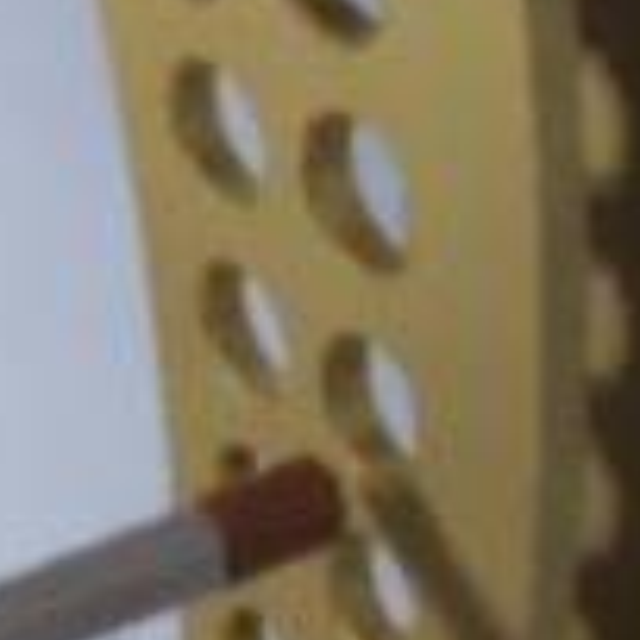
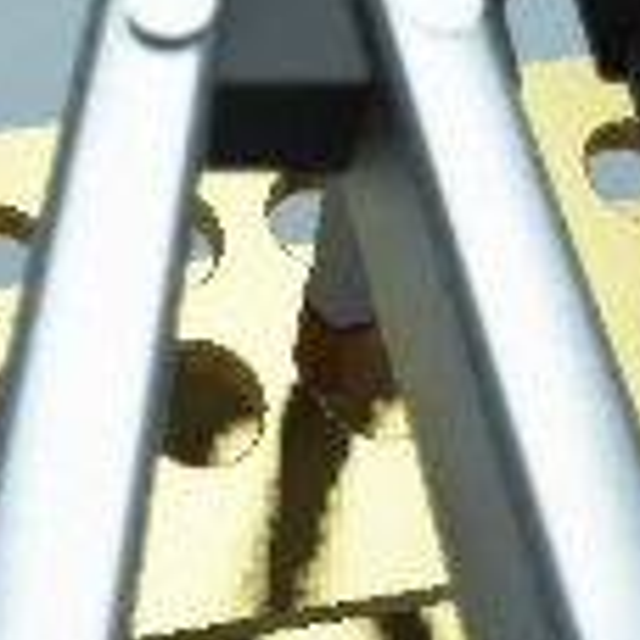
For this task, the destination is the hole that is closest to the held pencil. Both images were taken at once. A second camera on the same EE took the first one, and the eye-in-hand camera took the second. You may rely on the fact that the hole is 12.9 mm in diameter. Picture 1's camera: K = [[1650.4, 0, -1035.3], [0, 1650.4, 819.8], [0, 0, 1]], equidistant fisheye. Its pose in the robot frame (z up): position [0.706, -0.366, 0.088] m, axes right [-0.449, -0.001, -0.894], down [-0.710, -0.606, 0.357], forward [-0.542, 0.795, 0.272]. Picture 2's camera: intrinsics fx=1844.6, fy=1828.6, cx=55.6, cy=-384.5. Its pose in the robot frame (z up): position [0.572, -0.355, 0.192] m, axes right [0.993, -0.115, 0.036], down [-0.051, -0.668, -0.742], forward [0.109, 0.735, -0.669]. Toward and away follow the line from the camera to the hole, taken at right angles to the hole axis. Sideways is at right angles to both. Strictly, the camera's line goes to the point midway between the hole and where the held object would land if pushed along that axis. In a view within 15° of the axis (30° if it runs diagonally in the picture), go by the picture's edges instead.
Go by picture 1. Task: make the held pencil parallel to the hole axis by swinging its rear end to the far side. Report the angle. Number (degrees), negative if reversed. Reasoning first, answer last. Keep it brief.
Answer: If it were straight, the held pencil would be seen about 58° from end-on
It's seen about 61° from end-on
Its rear end leans 61 - 58 = 3° to the far side, so its leading end points to the near side
Answer: -3
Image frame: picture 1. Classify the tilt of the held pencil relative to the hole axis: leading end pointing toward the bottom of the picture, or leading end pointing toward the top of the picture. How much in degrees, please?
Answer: 1° down
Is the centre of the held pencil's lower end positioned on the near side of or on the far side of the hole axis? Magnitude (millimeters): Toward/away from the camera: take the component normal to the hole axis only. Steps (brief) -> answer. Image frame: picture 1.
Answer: Picture 1: leading end at (327, 495), hole at (369, 414)
Picture 2: leading end at (330, 361), hole at (376, 376)
Let g be the gap along the axis, d the offset away from picture 1's camera, and s the offset downward in picture 1
s ≈ 4.7 mm
In picture 1 it looks 6.4 mm out along the axis: 0.82 g + 0.57 d - 0.01 s = 6.4
In picture 2 it looks -4.9 mm across the axis (right is positive): -0.95 d - 0.32 s = -4.9
Solving: g = 5.4 mm, d = 3.6 mm
Answer: 3.6 mm to the far side
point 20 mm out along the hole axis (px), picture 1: (197, 489)
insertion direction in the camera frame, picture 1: [0.89, -0.36, -0.27]
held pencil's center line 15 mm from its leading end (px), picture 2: (345, 284)
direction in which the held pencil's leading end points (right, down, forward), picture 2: [-0.01, 0.78, 0.63]
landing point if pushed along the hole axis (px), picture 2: (323, 385)
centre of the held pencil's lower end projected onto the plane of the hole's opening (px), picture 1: (371, 475)
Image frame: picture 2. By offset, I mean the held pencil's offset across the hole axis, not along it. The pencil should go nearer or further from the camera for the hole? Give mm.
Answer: Further, 3.3 mm.
